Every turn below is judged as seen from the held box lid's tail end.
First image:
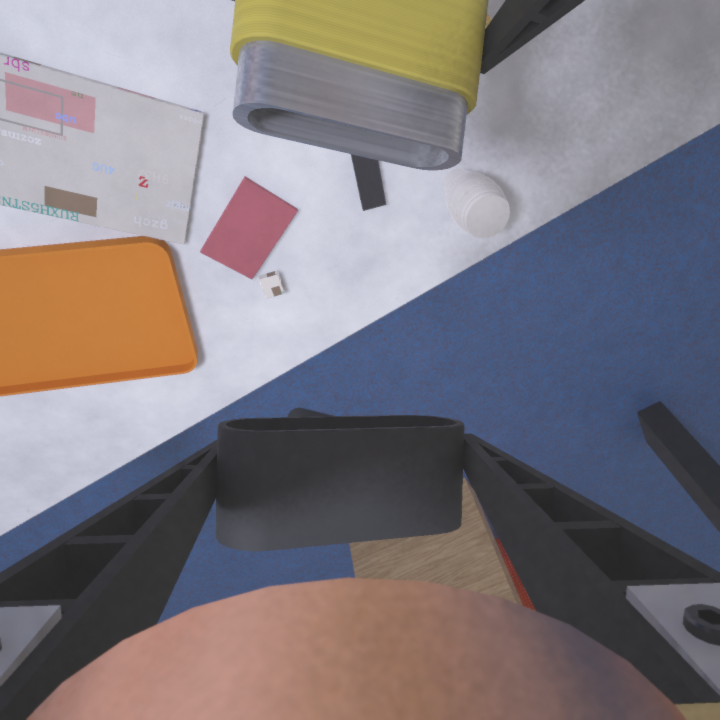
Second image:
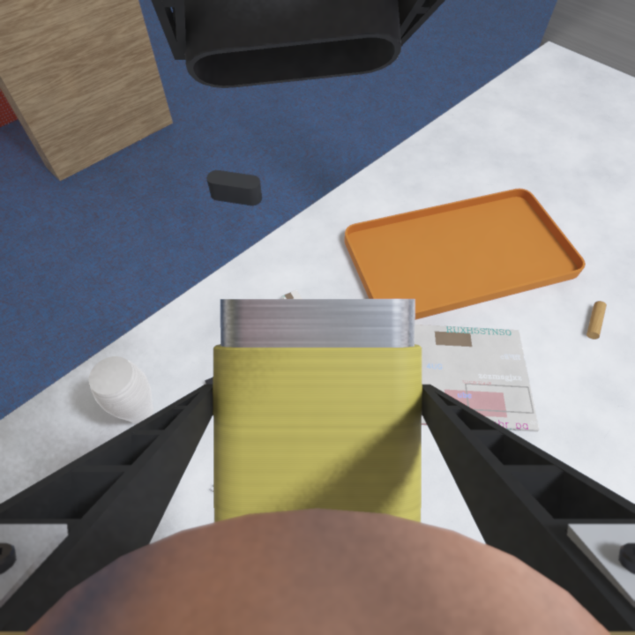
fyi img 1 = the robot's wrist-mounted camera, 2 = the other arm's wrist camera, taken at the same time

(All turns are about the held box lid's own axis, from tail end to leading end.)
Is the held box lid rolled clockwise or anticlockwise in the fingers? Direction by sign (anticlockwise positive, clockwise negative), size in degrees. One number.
-17
